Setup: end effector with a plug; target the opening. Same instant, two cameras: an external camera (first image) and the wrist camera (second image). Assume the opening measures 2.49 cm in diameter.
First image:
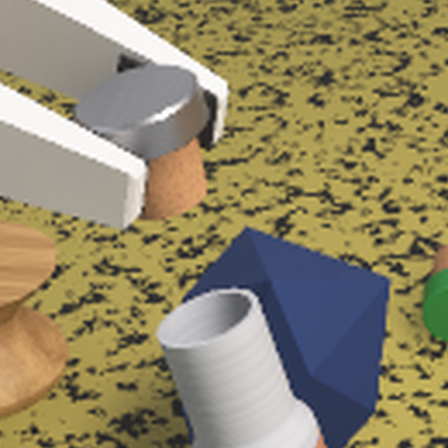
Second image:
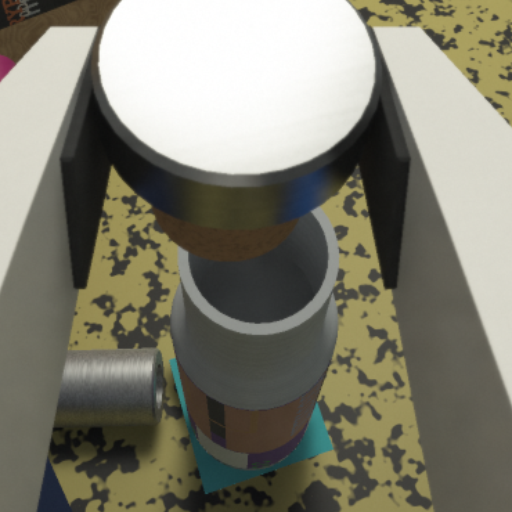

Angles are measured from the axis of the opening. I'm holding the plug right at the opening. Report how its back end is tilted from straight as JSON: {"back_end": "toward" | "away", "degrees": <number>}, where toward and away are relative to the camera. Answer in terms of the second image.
{"back_end": "away", "degrees": 6}

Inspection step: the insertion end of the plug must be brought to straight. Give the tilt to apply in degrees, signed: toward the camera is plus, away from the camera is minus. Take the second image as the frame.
-6°

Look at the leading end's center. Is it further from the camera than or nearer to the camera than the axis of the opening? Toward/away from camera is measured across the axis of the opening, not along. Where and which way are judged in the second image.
Nearer

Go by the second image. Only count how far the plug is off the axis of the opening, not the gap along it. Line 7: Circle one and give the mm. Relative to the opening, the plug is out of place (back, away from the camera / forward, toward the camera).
Forward, toward the camera, 3.2 mm
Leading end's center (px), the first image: (167, 197)
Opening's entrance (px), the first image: (207, 317)
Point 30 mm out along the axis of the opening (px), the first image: (171, 221)
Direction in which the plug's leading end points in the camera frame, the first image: [0.23, 0.89, 0.39]
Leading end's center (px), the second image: (227, 190)
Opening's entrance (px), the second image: (258, 252)
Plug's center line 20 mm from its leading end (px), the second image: (233, 111)
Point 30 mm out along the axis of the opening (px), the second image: (262, 182)
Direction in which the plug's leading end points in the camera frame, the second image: [-0.05, 0.62, 0.78]
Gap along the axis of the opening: 34.2 mm
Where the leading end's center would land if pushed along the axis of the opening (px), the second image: (228, 269)
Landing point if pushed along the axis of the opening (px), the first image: (208, 306)

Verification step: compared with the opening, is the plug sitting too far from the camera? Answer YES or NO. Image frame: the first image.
YES

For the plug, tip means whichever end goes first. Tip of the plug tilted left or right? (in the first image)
Left

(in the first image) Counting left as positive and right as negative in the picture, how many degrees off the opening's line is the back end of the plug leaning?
-2°
